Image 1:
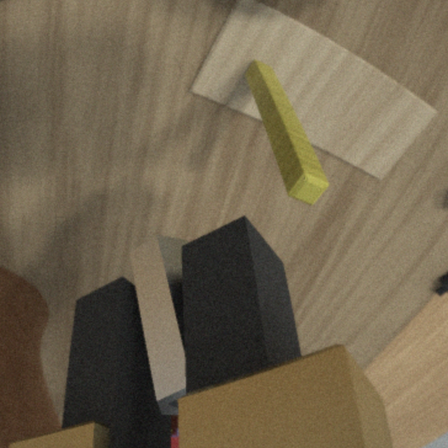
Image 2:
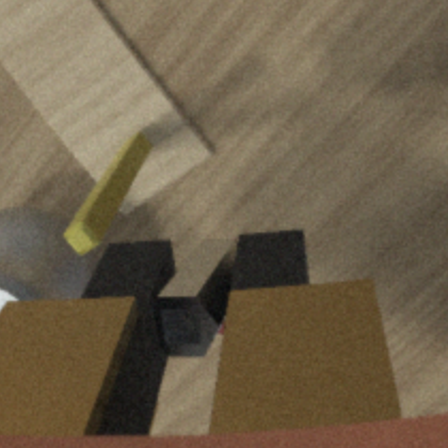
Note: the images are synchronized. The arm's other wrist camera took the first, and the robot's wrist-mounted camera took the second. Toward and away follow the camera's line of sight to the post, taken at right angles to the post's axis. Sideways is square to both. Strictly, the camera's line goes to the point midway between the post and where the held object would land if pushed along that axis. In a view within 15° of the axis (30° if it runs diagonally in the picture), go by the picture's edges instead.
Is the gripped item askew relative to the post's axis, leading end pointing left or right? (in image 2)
right
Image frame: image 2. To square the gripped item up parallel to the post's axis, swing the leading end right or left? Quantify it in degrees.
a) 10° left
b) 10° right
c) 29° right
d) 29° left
a
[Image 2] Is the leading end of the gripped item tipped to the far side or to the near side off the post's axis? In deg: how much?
far side, 5°
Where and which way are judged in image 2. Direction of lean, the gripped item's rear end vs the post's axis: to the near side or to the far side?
near side
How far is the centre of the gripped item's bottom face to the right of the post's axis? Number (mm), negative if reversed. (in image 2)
+30
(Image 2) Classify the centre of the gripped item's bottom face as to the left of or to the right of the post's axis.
right
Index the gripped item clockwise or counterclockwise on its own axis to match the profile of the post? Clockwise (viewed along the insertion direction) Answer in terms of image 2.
counterclockwise
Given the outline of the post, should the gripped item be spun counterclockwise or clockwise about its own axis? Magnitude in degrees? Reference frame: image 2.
counterclockwise, 31°
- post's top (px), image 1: (309, 192)
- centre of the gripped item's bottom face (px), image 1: (160, 256)
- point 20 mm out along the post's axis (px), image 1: (336, 268)
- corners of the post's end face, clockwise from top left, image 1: (306, 178), (327, 188), (312, 206), (291, 197)
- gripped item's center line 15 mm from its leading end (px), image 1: (174, 316)
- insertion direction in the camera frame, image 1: [-0.01, -0.79, 0.62]
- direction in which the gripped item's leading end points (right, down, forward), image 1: [-0.19, -0.81, 0.56]
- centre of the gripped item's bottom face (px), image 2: (223, 264)
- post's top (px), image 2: (80, 240)
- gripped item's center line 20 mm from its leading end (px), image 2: (198, 301)
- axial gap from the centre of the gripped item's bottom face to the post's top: 3 mm
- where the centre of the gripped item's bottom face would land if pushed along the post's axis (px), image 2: (225, 256)
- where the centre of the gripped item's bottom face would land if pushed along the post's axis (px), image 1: (160, 244)
